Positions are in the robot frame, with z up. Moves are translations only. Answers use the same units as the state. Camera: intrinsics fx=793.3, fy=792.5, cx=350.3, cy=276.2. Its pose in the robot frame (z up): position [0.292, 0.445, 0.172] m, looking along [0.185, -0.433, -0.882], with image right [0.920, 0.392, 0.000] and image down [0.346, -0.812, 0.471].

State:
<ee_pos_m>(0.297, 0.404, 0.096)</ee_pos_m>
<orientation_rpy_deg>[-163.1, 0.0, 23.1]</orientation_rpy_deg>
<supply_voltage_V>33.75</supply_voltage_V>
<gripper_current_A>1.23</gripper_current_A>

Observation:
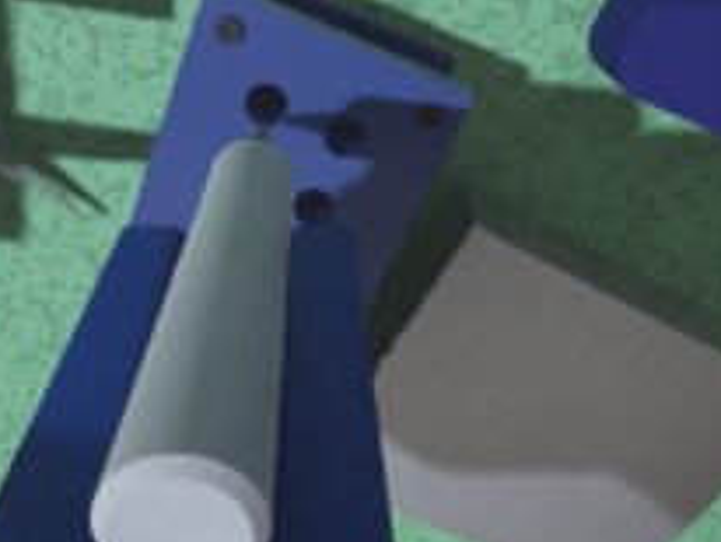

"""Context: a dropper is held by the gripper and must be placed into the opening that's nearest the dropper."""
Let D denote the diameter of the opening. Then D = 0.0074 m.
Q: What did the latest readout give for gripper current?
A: 1.23 A
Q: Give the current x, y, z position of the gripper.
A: (0.297, 0.404, 0.096)
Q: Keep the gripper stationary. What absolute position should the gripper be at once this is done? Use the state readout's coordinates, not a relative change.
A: (0.297, 0.404, 0.096)
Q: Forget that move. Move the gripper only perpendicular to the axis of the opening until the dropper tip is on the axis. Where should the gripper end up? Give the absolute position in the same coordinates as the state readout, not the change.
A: (0.296, 0.406, 0.096)
